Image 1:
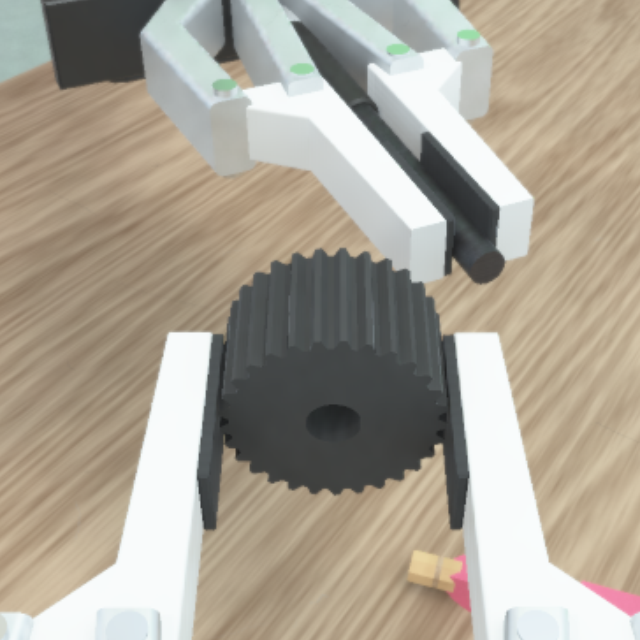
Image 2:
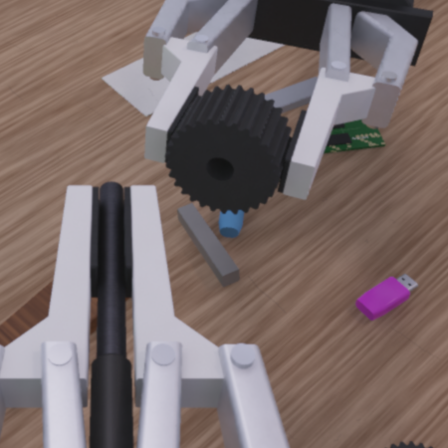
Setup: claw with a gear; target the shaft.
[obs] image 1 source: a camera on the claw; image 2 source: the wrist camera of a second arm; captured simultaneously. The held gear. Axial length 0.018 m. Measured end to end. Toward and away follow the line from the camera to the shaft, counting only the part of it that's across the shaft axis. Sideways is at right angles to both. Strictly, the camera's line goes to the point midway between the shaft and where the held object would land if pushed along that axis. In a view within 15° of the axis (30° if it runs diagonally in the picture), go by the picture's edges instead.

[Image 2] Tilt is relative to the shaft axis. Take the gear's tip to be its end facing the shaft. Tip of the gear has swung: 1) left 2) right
1
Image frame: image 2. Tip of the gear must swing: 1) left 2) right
2
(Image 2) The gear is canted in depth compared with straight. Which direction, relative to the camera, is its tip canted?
Toward the camera
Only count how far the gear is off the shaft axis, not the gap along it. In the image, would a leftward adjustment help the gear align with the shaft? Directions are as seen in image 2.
Yes
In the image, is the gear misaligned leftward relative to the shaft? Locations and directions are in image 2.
No
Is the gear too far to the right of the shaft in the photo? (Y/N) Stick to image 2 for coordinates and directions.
Y
